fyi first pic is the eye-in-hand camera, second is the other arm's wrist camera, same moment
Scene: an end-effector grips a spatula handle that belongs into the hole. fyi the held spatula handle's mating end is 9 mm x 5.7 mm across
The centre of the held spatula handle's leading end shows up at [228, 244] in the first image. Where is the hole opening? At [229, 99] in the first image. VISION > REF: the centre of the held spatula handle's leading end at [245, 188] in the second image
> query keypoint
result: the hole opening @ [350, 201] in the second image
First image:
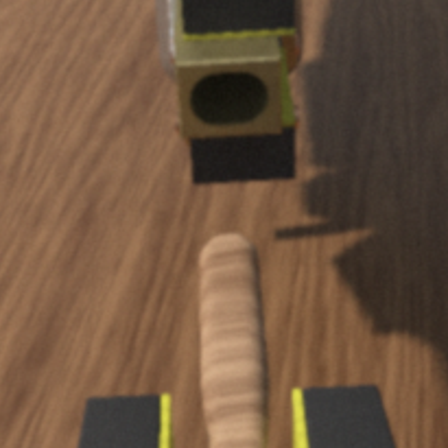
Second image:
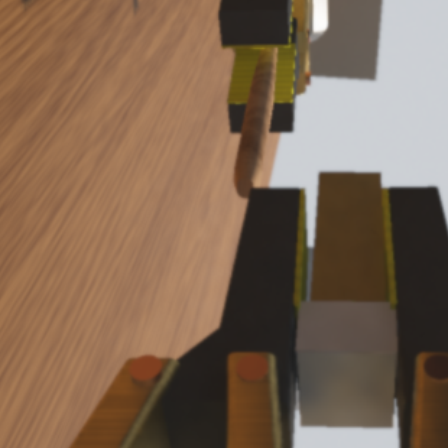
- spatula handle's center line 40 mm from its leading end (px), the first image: [236, 399]
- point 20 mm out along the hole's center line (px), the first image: [233, 159]
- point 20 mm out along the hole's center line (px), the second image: [351, 142]
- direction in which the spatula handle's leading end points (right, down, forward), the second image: [-0.04, 0.58, -0.81]
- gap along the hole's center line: 5.2 mm
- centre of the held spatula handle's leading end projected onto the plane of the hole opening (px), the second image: [242, 204]
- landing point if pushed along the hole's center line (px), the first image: [227, 227]
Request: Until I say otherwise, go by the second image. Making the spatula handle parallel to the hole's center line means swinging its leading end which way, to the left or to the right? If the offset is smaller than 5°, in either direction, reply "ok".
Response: ok
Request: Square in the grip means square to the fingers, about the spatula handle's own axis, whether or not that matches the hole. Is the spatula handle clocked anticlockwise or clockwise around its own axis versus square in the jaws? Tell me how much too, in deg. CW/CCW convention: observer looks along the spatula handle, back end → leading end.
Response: anticlockwise, 6°
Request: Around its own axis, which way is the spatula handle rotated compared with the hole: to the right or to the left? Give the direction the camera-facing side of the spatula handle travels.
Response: right
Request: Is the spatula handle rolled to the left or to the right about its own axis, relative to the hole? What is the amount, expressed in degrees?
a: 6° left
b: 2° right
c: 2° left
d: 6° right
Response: d
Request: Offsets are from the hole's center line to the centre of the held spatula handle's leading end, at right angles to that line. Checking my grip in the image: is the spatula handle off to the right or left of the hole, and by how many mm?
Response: Left, 21.4 mm
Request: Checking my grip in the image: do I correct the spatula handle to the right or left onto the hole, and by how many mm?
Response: Right, 21.4 mm
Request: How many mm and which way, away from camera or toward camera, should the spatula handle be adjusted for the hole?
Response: 3.6 mm toward the camera.
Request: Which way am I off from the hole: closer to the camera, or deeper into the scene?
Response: Deeper into the scene.
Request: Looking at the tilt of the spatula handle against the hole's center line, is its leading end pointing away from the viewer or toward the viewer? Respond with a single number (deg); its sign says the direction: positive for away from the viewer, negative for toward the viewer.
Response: 0
